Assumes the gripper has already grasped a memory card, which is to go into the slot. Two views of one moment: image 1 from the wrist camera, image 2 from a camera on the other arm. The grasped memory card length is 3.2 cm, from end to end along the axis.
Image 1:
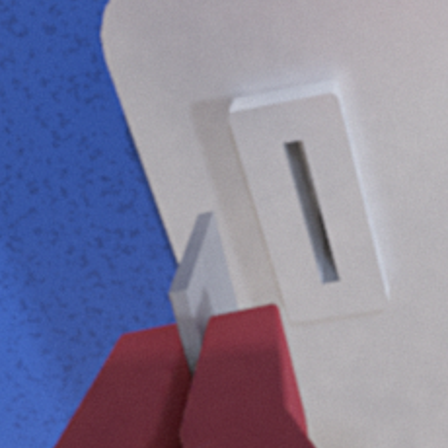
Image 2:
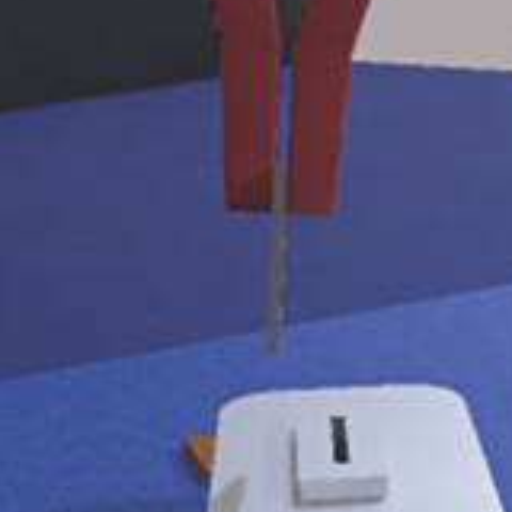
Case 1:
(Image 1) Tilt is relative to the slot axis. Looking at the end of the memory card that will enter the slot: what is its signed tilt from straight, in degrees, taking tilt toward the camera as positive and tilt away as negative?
-18°
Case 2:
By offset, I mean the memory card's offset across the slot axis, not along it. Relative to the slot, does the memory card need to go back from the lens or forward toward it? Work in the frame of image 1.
Forward toward the lens, 4 mm.
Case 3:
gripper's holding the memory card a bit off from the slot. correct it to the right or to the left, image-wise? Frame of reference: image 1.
to the right
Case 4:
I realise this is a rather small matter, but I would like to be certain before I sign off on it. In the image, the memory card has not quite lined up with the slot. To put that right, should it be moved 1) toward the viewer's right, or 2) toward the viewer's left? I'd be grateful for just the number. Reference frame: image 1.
1
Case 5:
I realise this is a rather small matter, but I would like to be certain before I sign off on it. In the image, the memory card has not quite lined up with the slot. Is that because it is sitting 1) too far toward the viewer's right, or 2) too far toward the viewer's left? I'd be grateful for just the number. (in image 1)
2
